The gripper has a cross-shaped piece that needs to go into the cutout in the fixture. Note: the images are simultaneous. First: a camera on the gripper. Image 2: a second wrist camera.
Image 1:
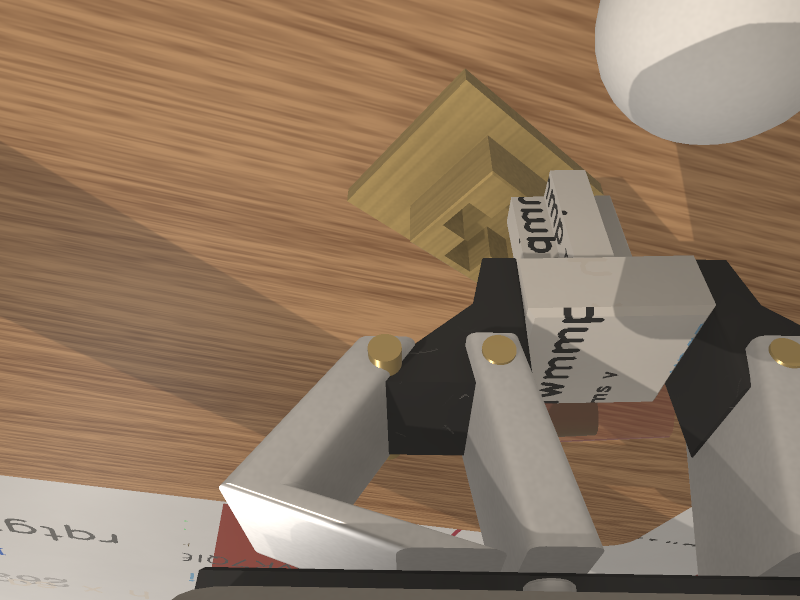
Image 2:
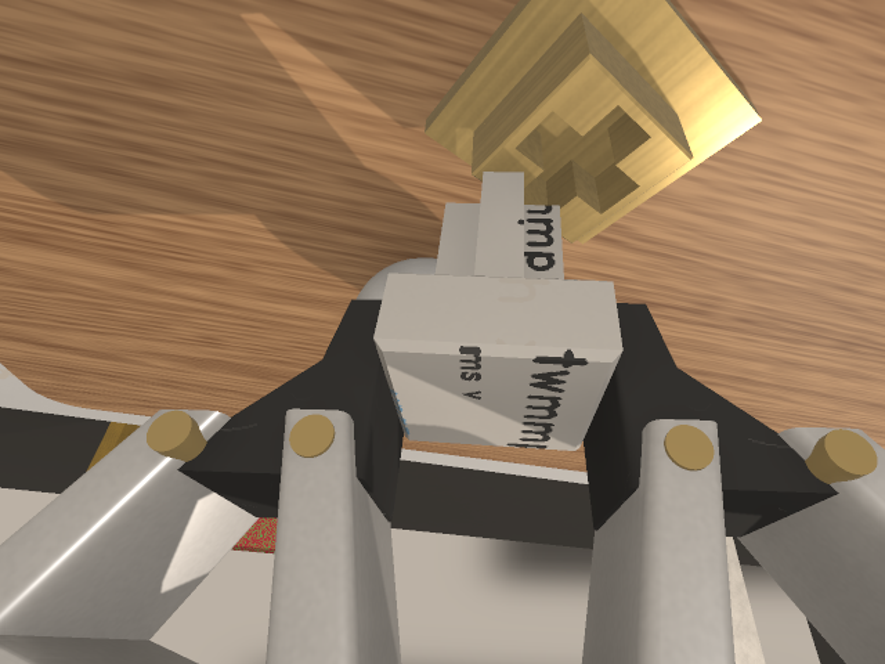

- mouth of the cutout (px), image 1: [490, 238]
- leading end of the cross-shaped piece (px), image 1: [557, 208]
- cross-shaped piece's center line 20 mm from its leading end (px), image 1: [577, 284]
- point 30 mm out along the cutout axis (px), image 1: [504, 352]
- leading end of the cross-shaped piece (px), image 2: [501, 219]
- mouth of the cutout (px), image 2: [579, 167]
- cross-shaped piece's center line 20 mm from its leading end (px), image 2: [497, 307]
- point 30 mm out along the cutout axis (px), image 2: [602, 320]
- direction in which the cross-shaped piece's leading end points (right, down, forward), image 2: [0.08, -0.81, 0.58]
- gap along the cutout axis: 1 mm
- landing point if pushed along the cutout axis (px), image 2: [501, 213]
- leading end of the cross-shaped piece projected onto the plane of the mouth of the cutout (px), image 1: [556, 204]
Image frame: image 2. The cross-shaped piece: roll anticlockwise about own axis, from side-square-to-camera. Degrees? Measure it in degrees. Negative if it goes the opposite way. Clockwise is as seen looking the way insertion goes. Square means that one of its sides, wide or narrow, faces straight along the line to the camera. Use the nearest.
0
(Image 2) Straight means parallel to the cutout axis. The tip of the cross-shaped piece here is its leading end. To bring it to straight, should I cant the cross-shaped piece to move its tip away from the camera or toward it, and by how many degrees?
Tip toward the camera, 2°
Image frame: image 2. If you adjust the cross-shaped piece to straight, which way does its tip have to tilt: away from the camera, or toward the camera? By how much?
Toward the camera, 2 degrees
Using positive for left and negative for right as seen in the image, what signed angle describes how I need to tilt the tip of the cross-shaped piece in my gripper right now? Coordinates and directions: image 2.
2°
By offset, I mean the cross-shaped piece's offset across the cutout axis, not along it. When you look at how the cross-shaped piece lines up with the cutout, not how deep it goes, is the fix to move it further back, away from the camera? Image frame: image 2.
No
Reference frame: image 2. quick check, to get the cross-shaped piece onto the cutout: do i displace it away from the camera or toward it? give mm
toward the camera, 8 mm
